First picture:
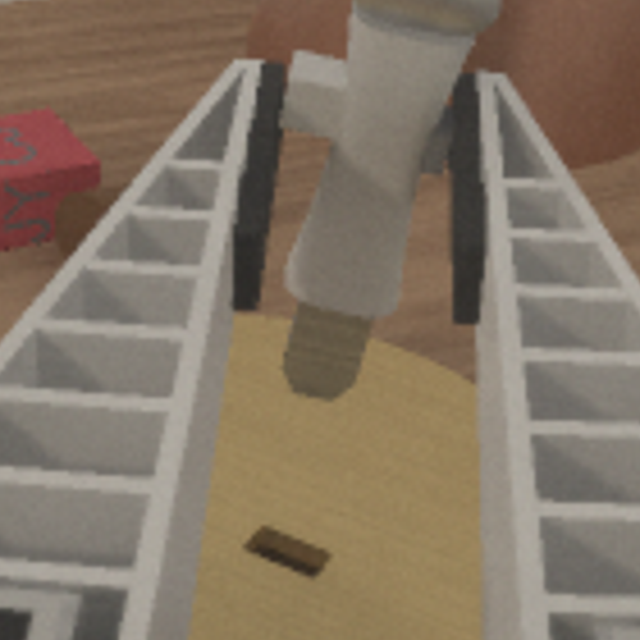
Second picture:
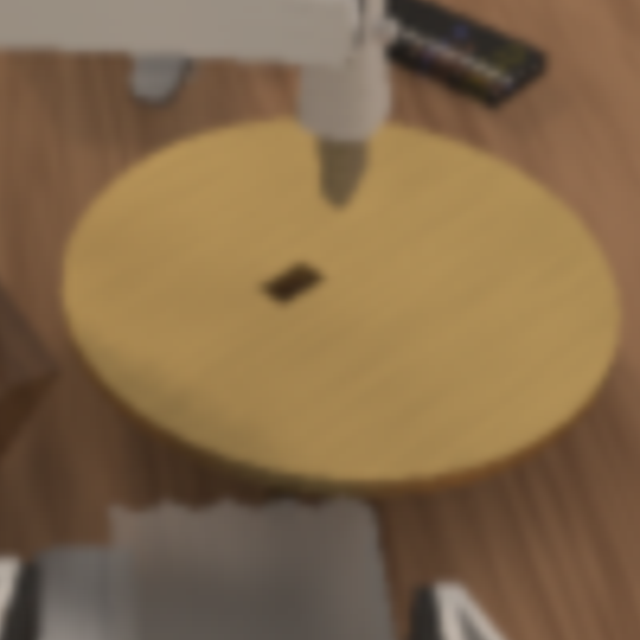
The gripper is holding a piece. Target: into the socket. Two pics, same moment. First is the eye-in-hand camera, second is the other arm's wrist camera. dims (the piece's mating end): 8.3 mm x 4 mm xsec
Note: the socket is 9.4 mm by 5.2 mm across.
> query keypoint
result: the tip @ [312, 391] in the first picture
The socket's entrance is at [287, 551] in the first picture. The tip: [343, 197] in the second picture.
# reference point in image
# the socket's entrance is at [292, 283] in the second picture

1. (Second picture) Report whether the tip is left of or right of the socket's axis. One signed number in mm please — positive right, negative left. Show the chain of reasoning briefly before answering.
Tip at [343, 197], socket at [292, 283]
Gap along the axis ≈ 18.4 mm
Pushed straight in, it lands at [334, 297]
Its miss has a component of 43.0 px right
Scale that way ≈ 6.85 px/mm
Offset = 43.0 / 6.85 = 6.3 mm
Answer: 6.3
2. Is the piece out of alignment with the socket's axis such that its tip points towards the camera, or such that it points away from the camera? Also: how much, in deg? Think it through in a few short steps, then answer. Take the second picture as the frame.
If it were straight, the piece would be seen about 53° from end-on
It's seen about 48° from end-on
Its rear end leans 53 - 48 = 5° towards the camera, so its tip points away from the camera
Answer: Away, 5°
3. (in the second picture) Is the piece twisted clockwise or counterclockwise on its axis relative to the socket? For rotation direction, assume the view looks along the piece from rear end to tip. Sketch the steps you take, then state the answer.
Across its tip, its midline runs from [336, 195] to [351, 199]
Matched to the socket, that would run from [338, 194] to [349, 201]
So it's rolled about 21° counterclockwise
Answer: Counterclockwise
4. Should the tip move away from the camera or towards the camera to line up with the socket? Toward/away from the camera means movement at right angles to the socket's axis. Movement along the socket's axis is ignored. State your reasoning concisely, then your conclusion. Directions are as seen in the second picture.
The second picture: tip at [343, 197], socket at [292, 283]
The first picture: tip at [312, 391], socket at [287, 551]
Let g be the gap along the axis, d the offset away from the second picture's camera, and s the offset to the right in the second picture
s ≈ 6.3 mm
In the second picture it looks 12.4 mm out along the axis: 0.77 g + 0.64 d - 0.01 s = 12.4
In the first picture it looks 0.3 mm across the axis (right is positive): -0.94 d - 0.33 s = 0.3
Solving: g = 18.3 mm, d = -2.5 mm
Answer: Away
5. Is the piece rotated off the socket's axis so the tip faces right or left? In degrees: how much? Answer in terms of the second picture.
Right, 4°
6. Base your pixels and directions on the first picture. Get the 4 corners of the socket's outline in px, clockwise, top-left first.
[262, 524], [334, 553], [314, 579], [241, 548]
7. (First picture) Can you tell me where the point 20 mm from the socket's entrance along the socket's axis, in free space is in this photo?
[306, 415]
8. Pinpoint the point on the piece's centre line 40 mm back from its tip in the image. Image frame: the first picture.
[394, 88]
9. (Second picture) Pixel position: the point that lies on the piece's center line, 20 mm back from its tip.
[344, 84]
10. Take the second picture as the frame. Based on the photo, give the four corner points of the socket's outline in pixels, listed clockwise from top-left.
[257, 288], [302, 261], [327, 277], [282, 305]
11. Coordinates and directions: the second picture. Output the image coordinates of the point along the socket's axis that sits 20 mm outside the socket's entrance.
[300, 173]
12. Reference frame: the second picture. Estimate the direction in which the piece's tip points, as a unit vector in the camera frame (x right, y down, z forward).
[0.06, 0.59, 0.81]
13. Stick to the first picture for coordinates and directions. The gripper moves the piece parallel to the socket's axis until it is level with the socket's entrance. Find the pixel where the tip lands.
[295, 514]
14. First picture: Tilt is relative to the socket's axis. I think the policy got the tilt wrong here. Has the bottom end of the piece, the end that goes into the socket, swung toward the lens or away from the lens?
away
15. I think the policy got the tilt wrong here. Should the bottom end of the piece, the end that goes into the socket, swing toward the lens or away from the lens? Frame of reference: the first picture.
toward
